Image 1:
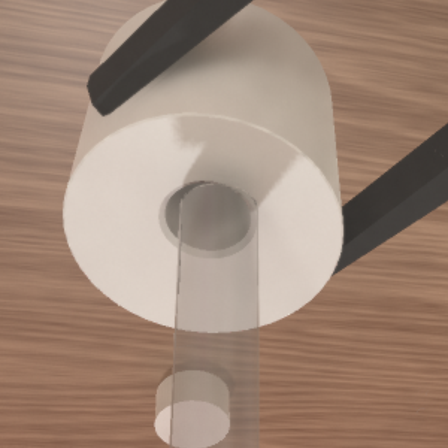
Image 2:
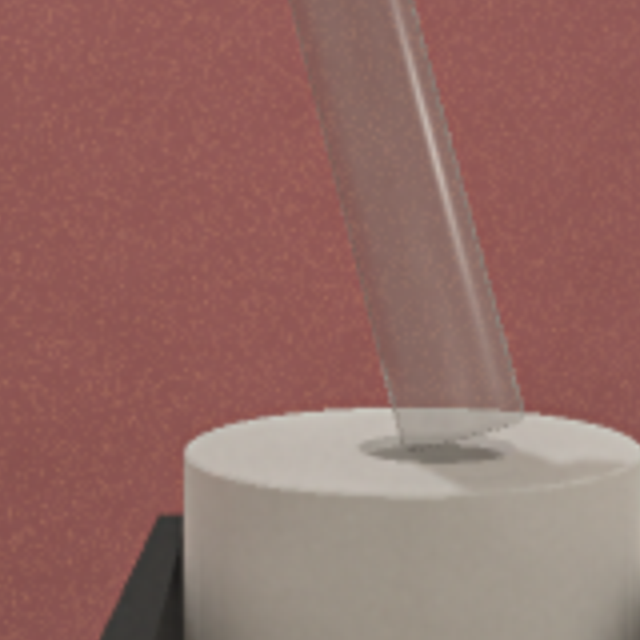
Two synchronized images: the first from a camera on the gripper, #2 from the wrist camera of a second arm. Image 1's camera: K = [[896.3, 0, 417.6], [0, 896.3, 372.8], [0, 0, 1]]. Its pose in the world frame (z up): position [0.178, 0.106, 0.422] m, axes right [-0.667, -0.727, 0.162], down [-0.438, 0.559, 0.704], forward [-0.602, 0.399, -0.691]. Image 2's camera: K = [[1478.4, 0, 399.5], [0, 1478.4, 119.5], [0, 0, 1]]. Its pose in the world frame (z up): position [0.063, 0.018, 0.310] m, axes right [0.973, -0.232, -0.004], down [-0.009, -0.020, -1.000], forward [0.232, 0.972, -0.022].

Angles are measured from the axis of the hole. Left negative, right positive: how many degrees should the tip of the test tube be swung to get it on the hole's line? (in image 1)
2°

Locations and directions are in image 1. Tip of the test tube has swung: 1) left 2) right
1

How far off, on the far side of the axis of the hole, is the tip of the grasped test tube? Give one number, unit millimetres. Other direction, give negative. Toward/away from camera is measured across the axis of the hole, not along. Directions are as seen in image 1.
-6.1

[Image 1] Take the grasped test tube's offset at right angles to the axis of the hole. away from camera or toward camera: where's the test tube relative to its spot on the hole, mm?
toward camera, 6.1 mm

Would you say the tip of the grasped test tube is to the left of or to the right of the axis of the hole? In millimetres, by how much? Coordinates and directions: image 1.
right, 2.1 mm

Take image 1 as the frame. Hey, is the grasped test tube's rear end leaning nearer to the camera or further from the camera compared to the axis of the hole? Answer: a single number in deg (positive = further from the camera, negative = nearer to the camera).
18

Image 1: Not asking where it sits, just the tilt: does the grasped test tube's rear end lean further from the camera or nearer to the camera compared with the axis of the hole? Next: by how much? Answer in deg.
further, 18°

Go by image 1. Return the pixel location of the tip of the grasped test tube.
x=219, y=204

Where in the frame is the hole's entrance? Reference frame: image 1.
x=208, y=221

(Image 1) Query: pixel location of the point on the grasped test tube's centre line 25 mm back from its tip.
x=217, y=313

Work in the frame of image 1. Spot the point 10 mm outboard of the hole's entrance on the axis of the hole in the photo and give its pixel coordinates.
x=205, y=252

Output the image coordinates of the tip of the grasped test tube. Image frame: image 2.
x=465, y=437

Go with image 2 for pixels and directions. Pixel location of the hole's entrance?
x=437, y=447

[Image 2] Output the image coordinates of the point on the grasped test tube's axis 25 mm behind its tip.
x=412, y=236

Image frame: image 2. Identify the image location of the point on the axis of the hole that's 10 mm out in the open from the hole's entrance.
x=437, y=366

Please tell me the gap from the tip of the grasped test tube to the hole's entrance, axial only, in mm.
2.2 mm

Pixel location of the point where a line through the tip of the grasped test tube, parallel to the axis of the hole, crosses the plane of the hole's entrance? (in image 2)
x=465, y=456

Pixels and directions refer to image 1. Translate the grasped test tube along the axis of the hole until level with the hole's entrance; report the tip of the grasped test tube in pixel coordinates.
x=220, y=197

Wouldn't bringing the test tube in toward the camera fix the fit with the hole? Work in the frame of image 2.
No

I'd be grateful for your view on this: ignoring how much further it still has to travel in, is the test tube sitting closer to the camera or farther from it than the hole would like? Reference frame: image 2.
closer
